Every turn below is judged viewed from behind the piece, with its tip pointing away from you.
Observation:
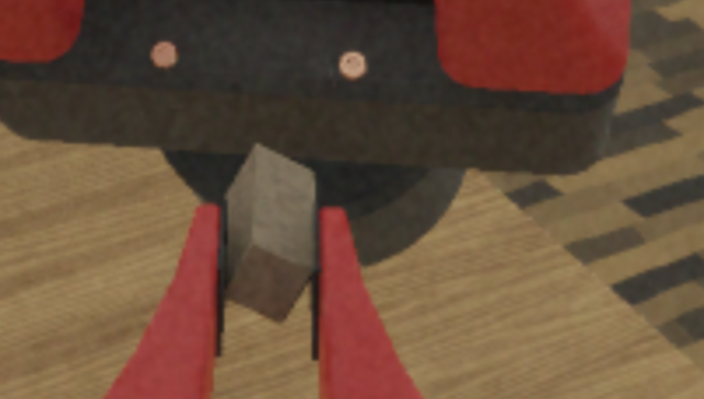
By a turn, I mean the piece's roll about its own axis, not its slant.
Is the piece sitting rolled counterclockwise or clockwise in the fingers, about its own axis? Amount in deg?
27° clockwise
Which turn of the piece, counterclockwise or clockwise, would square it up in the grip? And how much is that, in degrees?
27° counterclockwise
